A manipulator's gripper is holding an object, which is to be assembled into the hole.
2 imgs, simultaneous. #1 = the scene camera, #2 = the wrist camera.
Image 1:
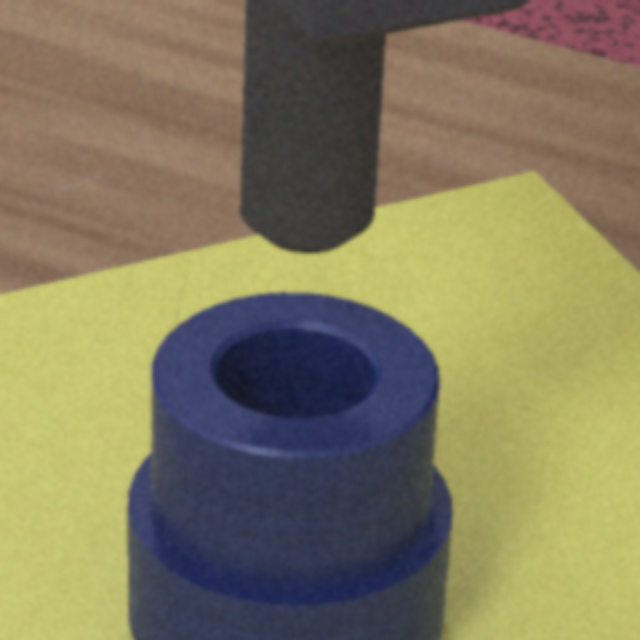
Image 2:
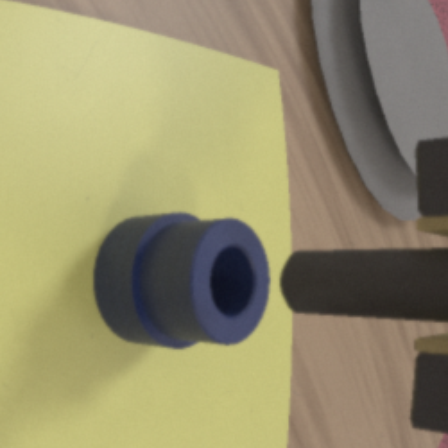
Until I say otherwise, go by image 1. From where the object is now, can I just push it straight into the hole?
Yes. It's lined up and straight, so push it straight in.
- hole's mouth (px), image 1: (295, 368)
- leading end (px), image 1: (306, 229)
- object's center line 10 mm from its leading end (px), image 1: (311, 118)
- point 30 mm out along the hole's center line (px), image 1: (309, 40)
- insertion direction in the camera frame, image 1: [-0.01, 0.76, 0.65]
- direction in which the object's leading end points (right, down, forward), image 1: [-0.01, 0.76, 0.65]
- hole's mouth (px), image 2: (234, 281)
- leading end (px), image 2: (291, 281)
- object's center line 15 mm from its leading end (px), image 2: (366, 283)
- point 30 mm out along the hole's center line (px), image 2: (375, 284)
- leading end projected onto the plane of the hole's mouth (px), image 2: (233, 280)
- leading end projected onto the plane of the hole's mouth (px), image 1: (300, 369)

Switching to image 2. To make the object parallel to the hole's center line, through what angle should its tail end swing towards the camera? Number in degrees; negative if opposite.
0
